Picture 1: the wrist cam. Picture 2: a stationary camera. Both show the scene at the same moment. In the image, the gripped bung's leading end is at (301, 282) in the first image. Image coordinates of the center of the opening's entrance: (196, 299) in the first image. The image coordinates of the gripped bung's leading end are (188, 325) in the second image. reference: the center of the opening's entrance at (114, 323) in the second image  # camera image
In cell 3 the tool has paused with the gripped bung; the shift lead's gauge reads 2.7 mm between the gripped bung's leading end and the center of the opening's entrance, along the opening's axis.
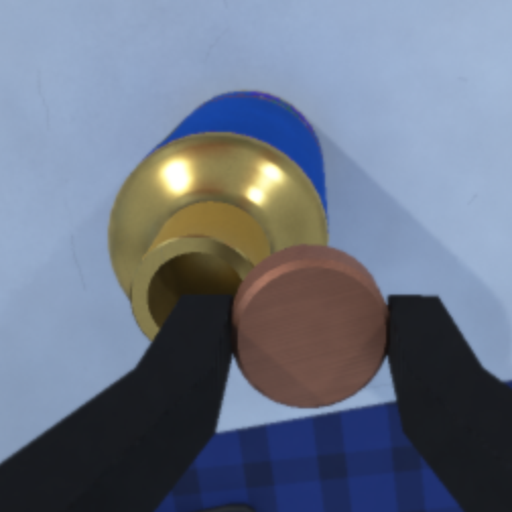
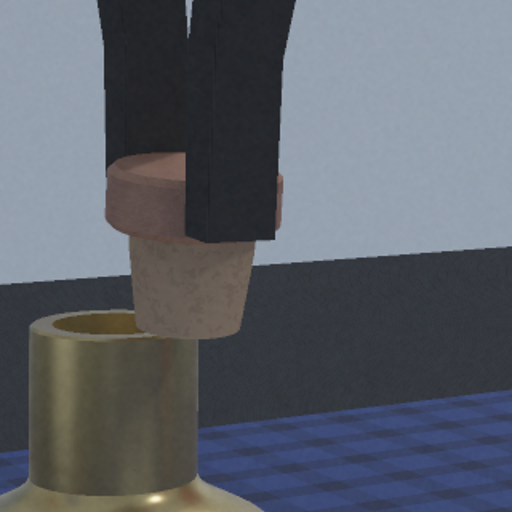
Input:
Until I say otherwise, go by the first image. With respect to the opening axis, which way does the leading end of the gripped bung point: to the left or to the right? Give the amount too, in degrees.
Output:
Left, 5°
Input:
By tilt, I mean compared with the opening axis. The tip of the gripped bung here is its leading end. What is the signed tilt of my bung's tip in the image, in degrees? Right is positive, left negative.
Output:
-5°
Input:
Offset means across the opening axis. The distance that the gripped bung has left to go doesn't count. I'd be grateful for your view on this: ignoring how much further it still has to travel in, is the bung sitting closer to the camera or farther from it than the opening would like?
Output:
closer
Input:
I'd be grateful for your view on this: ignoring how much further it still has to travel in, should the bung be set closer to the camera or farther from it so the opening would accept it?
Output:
farther
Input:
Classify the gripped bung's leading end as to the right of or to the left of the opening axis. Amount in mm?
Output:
Right, 18 mm
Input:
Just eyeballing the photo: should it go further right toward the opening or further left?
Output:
It should go further left.
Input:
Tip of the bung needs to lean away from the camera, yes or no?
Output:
No
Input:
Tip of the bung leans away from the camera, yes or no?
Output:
Yes
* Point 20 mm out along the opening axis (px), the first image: (178, 347)
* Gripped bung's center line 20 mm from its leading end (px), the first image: (310, 328)
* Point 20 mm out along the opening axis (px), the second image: (115, 192)
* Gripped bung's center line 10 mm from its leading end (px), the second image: (191, 258)
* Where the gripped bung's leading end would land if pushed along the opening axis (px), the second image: (188, 344)
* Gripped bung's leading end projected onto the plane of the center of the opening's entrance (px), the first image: (301, 277)
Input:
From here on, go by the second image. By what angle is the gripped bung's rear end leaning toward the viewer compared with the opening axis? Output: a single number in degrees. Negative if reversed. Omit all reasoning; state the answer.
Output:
4
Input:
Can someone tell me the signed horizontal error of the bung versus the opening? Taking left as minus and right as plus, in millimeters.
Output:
+11 mm
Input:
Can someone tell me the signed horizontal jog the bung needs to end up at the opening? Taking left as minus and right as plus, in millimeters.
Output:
-11 mm
